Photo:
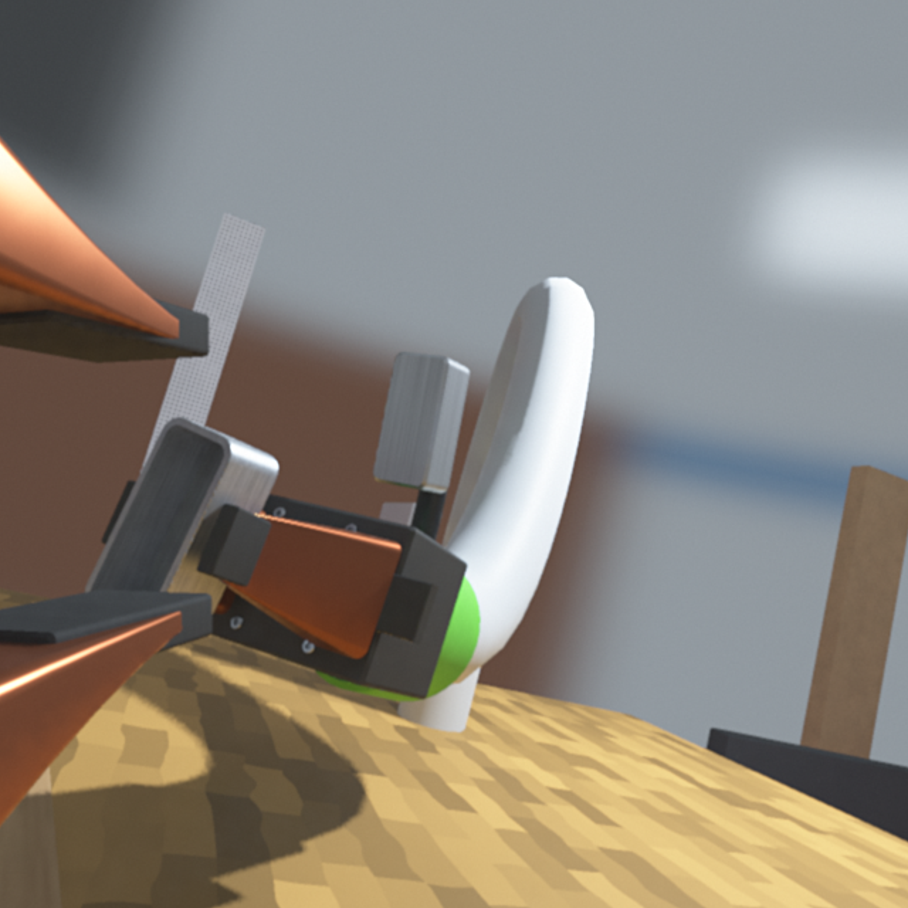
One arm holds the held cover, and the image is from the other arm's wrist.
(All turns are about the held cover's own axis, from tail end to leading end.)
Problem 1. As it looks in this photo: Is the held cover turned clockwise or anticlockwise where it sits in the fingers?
Clockwise
